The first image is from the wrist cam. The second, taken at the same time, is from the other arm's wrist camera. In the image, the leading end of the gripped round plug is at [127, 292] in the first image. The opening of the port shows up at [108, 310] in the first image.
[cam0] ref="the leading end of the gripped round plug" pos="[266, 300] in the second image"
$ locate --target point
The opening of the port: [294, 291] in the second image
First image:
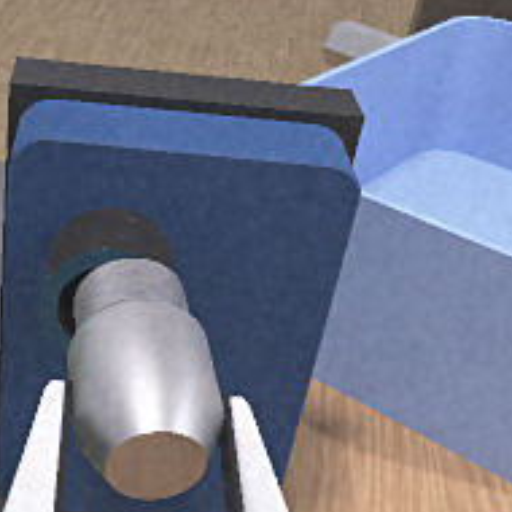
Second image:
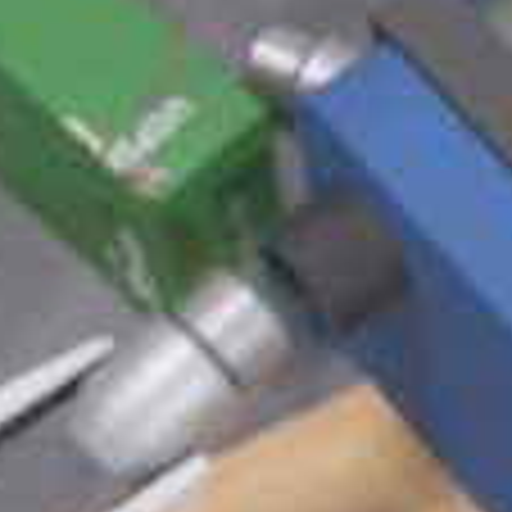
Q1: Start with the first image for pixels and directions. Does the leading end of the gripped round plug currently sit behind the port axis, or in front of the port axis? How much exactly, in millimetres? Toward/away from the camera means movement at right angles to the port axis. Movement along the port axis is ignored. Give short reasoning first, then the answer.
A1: The first image: leading end at [127, 292], port at [108, 310]
The second image: leading end at [266, 300], port at [294, 291]
Let g be the gap along the axis, d the offset away from the first image's camera, and s the offset to the right in the first image
s ≈ 2.8 mm
In the first image it looks -3.0 mm out along the axis: 0.56 g + 0.83 d - 0.01 s = -3.0
In the second image it looks 4.3 mm out along the axis: 0.97 g + 0.2 d - 0.11 s = 4.3
Solving: g = 6.4 mm, d = -7.9 mm
Final answer: In front, 7.9 mm

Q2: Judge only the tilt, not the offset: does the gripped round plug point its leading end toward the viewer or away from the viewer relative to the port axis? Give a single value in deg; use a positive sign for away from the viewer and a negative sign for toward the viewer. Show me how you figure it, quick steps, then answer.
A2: If it were straight, the gripped round plug would be seen about 33° from end-on
It's seen about 39° from end-on
Its rear end leans 39 - 33 = 6° away from the viewer, so its leading end points toward the viewer
Final answer: -6

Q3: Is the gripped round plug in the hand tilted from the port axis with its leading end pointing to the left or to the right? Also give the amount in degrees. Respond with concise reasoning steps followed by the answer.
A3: Leading end at [127, 292]
30 mm back along its center line: [151, 439]
If it were straight, that would be at [125, 420]
The difference has a component of 26.4 px to the right
At about 7.88 px/mm, that's 26.4 / 7.88 = 3.4 mm
Its rear end leans asin(3.4 / 30) = 7° that way, so its leading end points to the left
Final answer: Left, 7 degrees
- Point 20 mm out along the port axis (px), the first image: [105, 388]
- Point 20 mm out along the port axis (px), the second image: [189, 363]
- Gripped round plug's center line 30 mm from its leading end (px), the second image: [119, 437]
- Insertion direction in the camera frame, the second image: [0.78, -0.57, 0.28]
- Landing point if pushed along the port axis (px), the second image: [299, 277]
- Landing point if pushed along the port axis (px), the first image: [127, 270]
